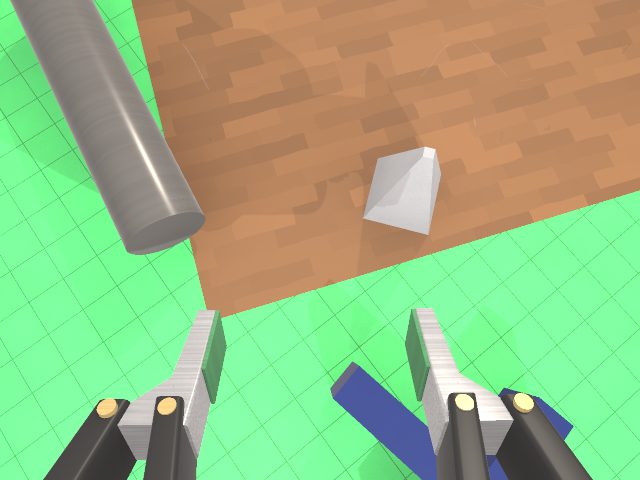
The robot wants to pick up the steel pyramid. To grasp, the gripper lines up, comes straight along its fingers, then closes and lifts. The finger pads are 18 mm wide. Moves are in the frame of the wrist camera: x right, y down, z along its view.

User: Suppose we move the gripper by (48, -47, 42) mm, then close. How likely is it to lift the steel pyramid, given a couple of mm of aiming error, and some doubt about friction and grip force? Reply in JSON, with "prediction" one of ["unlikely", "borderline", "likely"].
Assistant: {"prediction": "unlikely"}
